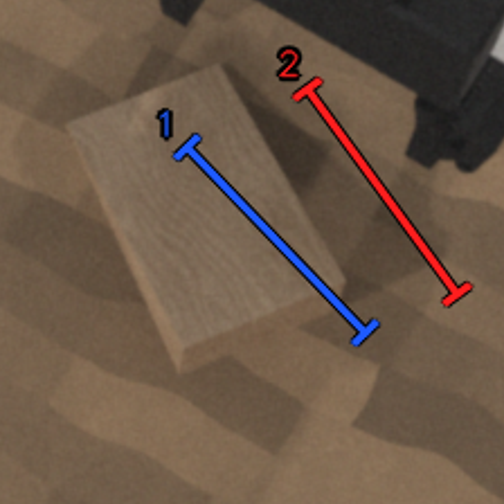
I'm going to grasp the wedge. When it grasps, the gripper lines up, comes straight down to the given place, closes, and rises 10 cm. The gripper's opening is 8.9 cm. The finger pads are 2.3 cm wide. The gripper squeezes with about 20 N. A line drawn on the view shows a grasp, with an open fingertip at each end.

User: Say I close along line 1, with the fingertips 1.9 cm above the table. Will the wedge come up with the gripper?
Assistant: No.
